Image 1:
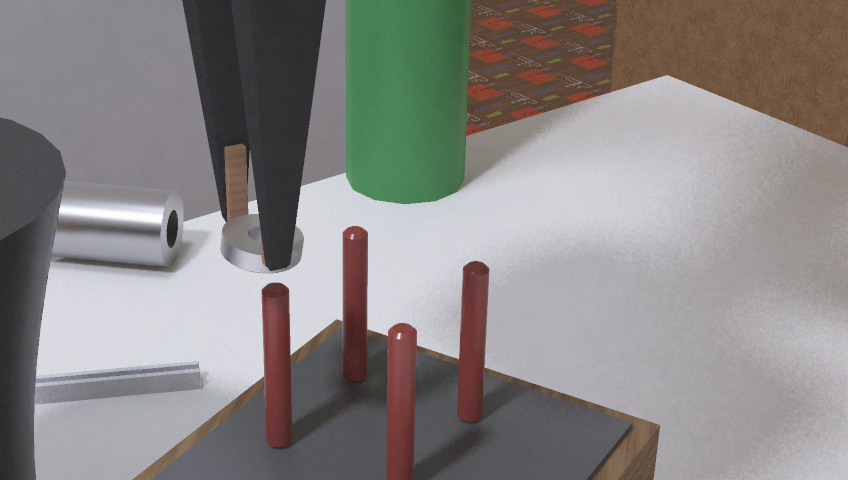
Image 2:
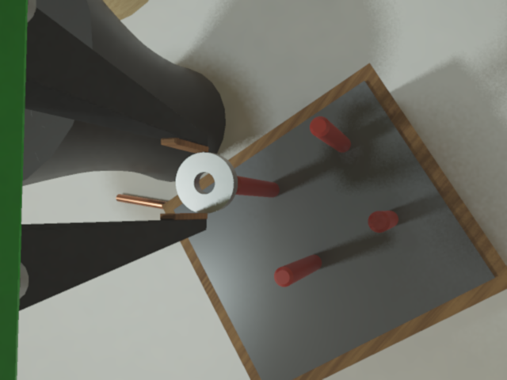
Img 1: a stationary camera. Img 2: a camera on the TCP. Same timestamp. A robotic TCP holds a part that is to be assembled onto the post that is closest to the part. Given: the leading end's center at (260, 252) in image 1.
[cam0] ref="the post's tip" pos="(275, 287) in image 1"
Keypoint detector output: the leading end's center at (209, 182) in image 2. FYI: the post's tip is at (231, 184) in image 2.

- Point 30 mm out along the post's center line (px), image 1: (272, 173)
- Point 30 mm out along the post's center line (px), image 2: (189, 179)
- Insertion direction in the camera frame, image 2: [0.34, 0.04, 0.94]
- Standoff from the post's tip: 1.0 cm
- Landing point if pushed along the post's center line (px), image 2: (222, 184)
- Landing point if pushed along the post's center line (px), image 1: (262, 289)

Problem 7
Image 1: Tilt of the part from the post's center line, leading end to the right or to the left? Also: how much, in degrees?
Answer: Left, 8°

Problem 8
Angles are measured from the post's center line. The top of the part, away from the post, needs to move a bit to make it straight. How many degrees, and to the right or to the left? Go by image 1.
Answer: 8° to the left

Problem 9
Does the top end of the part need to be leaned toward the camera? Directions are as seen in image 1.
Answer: No

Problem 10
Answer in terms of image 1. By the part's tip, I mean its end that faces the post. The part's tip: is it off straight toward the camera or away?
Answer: Away, by 3°.

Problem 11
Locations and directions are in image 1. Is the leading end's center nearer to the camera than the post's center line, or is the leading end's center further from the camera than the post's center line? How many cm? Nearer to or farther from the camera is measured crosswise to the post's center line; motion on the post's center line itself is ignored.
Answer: Nearer, 0.1 cm

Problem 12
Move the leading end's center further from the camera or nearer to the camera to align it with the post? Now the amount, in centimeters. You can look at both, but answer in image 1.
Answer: Further, 0.1 cm

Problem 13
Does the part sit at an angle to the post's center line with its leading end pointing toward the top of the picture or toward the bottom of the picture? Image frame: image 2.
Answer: Up

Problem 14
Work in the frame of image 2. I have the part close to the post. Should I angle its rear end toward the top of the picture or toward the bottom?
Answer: Top

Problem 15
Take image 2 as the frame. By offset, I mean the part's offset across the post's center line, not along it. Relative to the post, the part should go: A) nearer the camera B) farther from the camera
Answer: A
